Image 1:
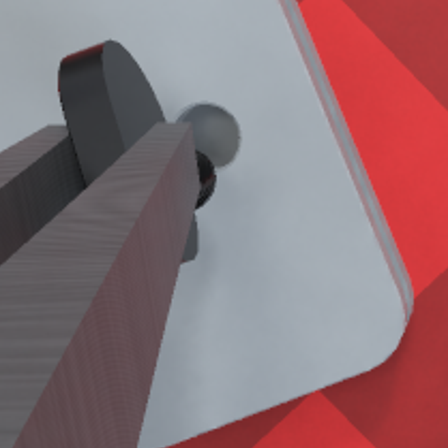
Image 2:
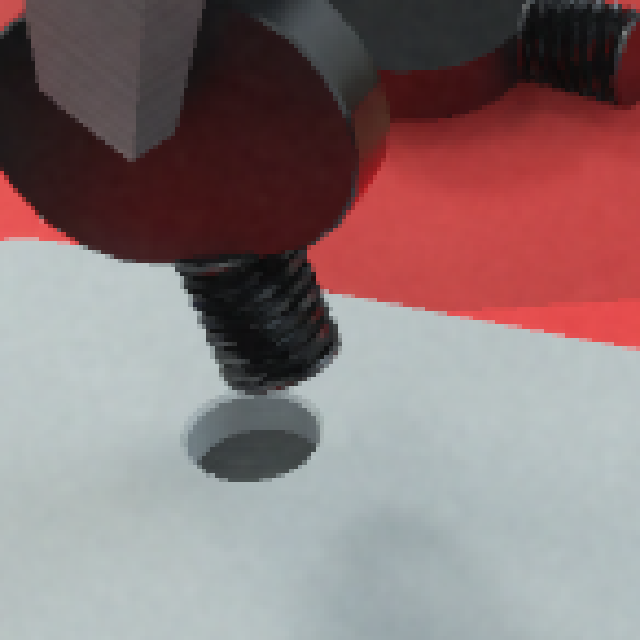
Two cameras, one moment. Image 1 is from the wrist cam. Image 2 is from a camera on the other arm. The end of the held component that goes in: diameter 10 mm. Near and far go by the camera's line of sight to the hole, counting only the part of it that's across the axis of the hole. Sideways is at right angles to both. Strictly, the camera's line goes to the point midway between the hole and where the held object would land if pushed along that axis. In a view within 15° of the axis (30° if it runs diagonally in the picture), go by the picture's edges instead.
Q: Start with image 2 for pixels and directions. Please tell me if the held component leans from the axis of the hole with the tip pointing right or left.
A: right
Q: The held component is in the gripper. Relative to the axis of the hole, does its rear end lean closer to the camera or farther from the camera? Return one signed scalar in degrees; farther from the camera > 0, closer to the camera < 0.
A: 13
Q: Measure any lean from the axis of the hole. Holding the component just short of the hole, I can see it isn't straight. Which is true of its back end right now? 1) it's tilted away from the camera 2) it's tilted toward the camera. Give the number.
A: 1
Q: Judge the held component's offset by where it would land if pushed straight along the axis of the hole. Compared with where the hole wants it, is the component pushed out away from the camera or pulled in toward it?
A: Pulled in
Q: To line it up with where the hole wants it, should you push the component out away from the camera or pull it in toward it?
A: Push out
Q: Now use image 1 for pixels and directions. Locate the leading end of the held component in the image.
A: [184, 181]
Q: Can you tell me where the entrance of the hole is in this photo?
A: [204, 138]
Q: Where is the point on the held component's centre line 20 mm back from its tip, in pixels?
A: [135, 160]
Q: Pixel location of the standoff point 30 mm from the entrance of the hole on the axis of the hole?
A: [135, 167]
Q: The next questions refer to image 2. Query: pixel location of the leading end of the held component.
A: [284, 362]
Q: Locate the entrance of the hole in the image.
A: [253, 433]
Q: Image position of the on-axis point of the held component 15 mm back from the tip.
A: [214, 195]
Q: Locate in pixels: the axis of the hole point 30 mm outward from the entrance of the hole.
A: [200, 133]
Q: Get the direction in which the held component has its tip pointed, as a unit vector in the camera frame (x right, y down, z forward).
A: [0.22, 0.78, 0.58]
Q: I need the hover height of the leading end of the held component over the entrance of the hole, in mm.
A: 10.3
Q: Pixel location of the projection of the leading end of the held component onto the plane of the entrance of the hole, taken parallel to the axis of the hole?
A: [299, 459]
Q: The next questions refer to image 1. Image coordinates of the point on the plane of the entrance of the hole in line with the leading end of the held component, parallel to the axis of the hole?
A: [205, 171]
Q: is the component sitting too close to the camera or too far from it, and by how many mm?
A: too far from the camera, 2.2 mm
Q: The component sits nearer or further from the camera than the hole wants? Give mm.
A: Further, 2.2 mm.
